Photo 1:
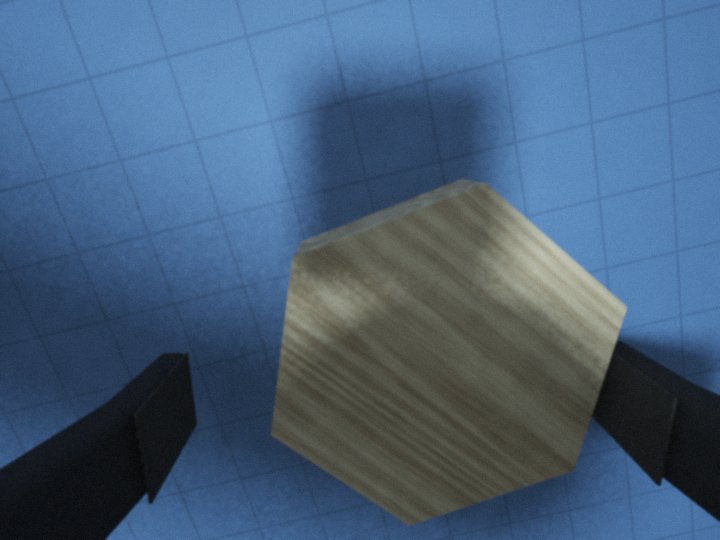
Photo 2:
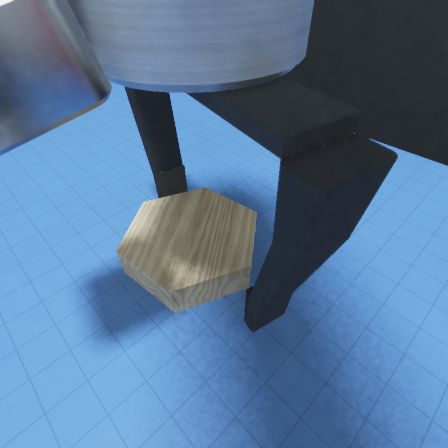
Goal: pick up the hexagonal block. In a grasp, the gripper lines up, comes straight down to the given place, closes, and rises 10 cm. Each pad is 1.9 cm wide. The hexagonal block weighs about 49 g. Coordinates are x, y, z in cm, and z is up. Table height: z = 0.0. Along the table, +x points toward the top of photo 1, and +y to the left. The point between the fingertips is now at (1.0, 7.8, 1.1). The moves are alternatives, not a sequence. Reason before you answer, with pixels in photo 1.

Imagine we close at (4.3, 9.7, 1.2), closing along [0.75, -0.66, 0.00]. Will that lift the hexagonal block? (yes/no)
Open fingertips: (178, 402) and (467, 73)
Their height above the table: 1.2 cm
Way in: clear.
The fingers overlap it by 0.6 cm from their tips.
They meet a corner or a slope.
That's too steep for friction to hold.
Answer: no

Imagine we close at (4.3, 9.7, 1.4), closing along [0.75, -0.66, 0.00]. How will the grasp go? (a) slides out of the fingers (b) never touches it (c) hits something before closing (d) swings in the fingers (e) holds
Open fingertips: (177, 407) and (470, 74)
Their height above the table: 1.4 cm
Way in: clear.
The fingers overlap it by 0.5 cm from their tips.
They meet a corner or a slope.
That's too steep for friction to hold.
Answer: a

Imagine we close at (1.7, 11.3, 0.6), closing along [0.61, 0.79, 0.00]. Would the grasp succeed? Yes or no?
Open fingertips: (73, 234) and (402, 452)
Their height above the table: 0.6 cm
Way in: a finger hits the hexagonal block at (435, 461).
Answer: No

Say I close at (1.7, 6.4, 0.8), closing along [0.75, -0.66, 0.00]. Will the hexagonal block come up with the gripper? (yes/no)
Open fingertips: (324, 479) and (600, 200)
Their height above the table: 0.8 cm
Way in: clear.
The fingers overlap it by 1.1 cm from their tips.
Width at the pads: 7.1 cm
Once gripped, the pads press on it head-on.
Weight: about 49 g
Center of mass: (435, 354), 0.3 cm horizontally from the middle of where it's gripped
The pads can hold that.
Answer: yes

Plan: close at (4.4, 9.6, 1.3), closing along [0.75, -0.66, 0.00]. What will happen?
Open fingertips: (181, 400) and (471, 63)
Their height above the table: 1.3 cm
Way in: clear.
The fingers overlap it by 0.6 cm from their tips.
They meet a corner or a slope.
That's too steep for friction to hold.
Answer: It slips out as the fingers close.

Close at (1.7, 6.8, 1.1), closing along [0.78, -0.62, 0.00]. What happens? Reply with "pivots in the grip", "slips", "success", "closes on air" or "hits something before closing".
Open fingertips: (315, 492) and (582, 195)
Their height above the table: 1.1 cm
Way in: clear.
The fingers overlap it by 0.8 cm from their tips.
Width at the pads: 7.0 cm
Once gripped, the pads press on it head-on.
Weight: about 49 g
Center of mass: (435, 354), 0.0 cm horizontally from the middle of where it's gripped
The pads can hold that.
Answer: success

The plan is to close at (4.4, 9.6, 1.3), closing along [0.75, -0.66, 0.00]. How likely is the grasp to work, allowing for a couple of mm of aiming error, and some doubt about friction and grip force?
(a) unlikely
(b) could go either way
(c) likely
Open fingertips: (180, 398) and (471, 66)
Their height above the table: 1.3 cm
Way in: clear.
The fingers overlap it by 0.6 cm from their tips.
They meet a corner or a slope.
That's too steep for friction to hold.
Answer: a
